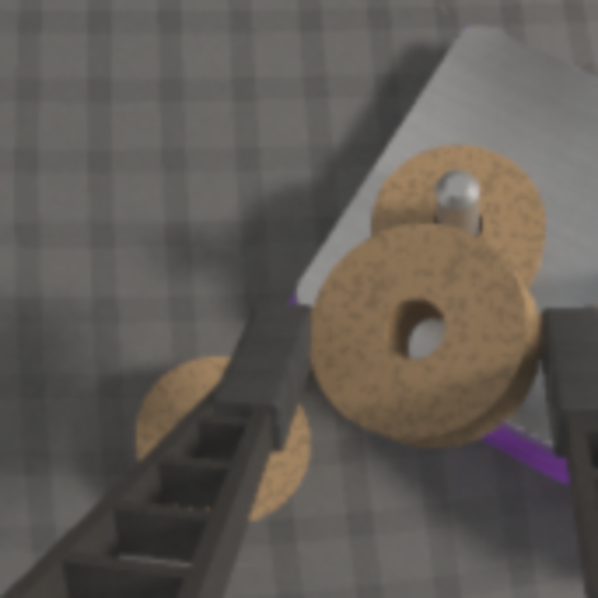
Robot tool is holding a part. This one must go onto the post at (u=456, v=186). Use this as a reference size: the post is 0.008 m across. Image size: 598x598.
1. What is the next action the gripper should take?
Tilt the part's rear end 14 deg right, pivoting on its leading end. Shift the part 5 mm right and 31 mm away from the camera. Then slide it straight on.

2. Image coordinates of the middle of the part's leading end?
(437, 345)

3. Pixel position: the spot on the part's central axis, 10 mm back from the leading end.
(420, 332)

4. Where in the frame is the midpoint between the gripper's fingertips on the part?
(427, 331)

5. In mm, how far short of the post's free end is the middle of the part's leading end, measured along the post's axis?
7 mm

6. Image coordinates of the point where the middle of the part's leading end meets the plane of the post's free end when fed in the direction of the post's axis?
(439, 354)

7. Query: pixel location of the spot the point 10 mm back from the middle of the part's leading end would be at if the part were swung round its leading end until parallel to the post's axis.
(435, 332)

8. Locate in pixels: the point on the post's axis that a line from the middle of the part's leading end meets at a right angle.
(456, 171)
